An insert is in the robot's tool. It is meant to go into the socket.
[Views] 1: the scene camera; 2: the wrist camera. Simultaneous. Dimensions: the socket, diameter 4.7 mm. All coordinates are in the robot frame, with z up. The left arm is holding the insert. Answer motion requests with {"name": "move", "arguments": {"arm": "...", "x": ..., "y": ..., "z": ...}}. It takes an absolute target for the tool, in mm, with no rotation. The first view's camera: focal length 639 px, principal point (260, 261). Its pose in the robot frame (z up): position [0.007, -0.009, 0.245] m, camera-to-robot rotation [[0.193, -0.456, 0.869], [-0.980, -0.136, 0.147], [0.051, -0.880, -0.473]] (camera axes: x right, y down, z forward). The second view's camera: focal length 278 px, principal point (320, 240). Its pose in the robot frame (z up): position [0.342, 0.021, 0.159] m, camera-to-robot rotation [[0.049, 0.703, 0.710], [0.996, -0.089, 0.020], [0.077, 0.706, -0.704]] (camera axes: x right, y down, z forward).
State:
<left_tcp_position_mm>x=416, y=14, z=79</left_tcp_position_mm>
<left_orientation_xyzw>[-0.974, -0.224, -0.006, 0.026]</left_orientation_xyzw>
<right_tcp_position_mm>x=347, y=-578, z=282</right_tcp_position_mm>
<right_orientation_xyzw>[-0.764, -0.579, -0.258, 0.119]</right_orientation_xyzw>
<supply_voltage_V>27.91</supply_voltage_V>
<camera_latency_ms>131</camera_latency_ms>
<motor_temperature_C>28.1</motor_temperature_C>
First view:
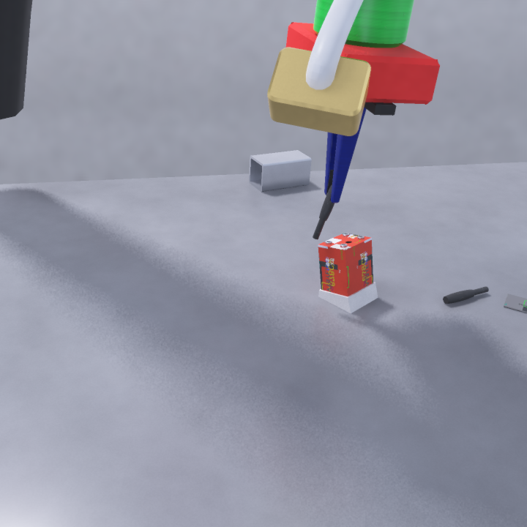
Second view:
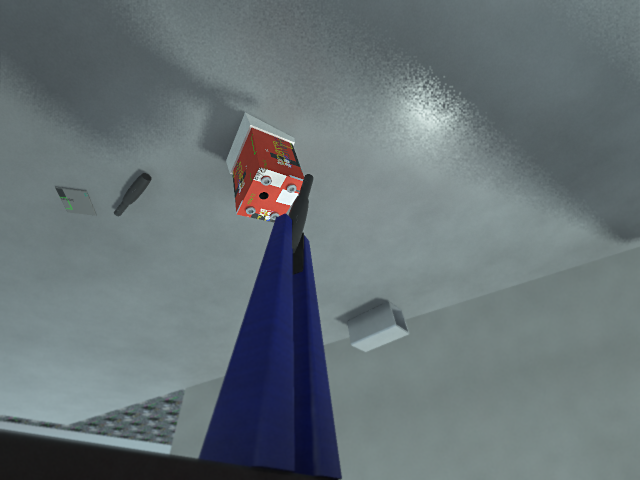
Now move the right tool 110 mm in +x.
{"name": "move", "arguments": {"arm": "right", "x": 457, "y": -578, "z": 282}}
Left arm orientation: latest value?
[-0.974, -0.224, -0.006, 0.026]
